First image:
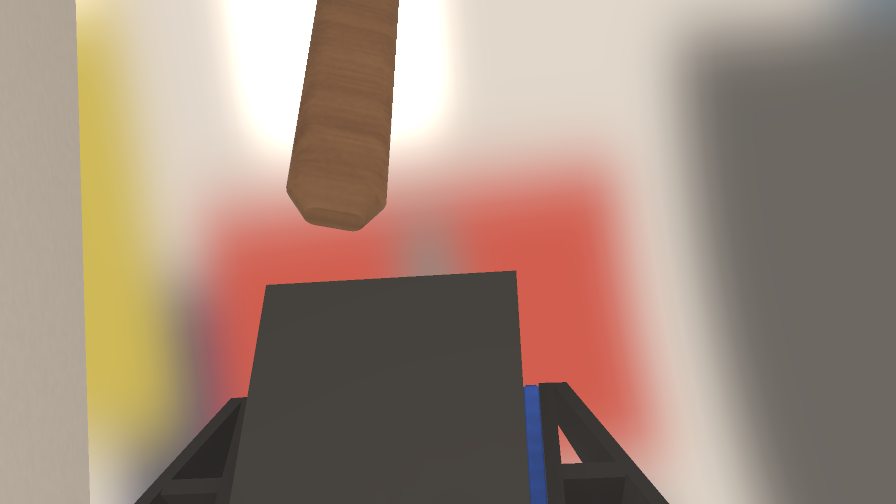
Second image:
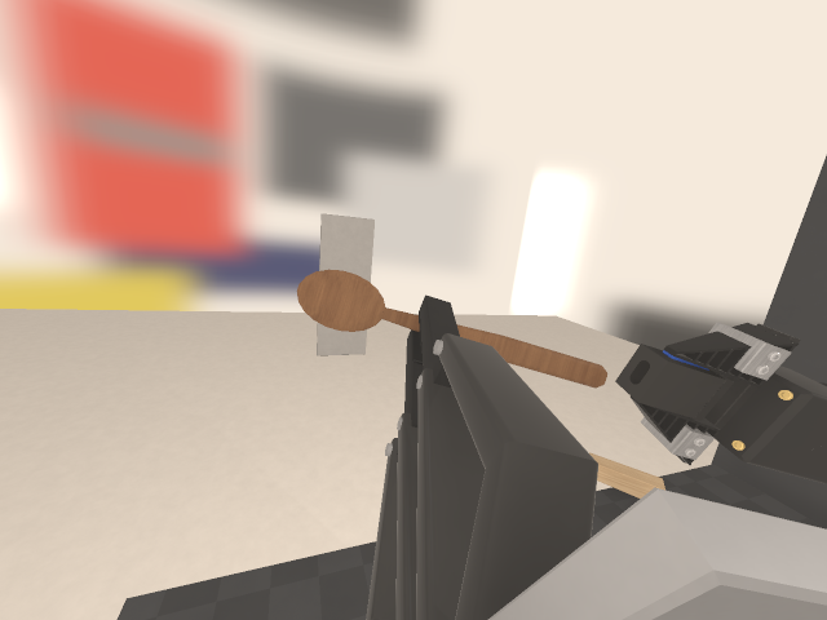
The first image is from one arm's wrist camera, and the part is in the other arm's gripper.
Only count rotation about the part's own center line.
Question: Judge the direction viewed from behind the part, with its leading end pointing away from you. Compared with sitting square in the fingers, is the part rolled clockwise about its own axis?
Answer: No

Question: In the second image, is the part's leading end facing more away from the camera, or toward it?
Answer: Away

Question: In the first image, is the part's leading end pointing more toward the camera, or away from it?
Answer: Toward
